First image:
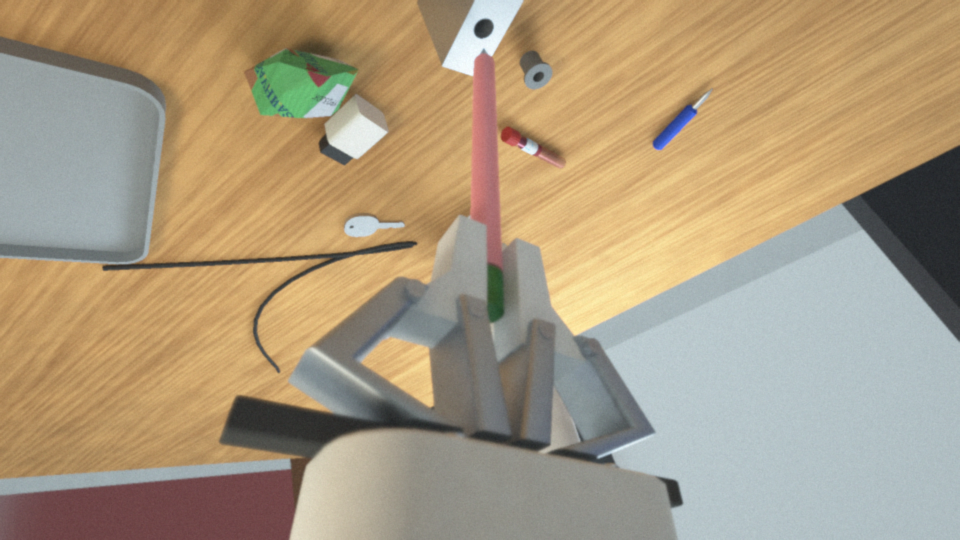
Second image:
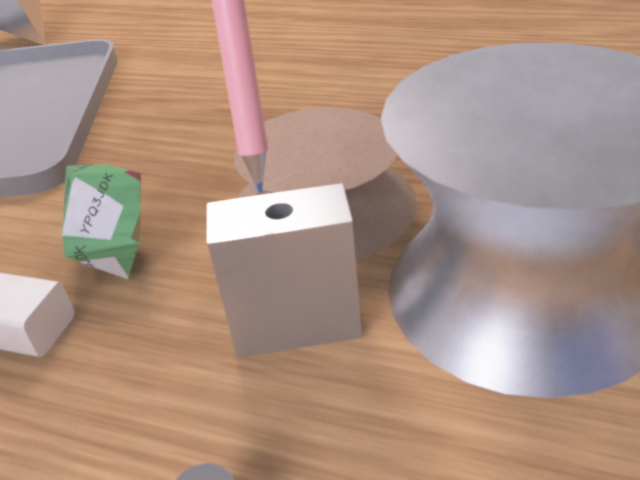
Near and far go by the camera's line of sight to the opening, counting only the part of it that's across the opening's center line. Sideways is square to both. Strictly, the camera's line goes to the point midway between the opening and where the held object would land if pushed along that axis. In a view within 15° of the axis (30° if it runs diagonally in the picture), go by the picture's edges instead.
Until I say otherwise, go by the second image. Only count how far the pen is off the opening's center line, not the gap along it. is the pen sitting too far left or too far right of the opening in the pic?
too far left
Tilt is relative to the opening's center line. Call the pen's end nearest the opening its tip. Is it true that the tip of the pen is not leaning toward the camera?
No
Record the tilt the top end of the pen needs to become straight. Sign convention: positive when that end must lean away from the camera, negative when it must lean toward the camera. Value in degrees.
-19°
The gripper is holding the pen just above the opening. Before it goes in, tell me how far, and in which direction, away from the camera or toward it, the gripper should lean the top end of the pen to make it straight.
19 degrees, toward the camera
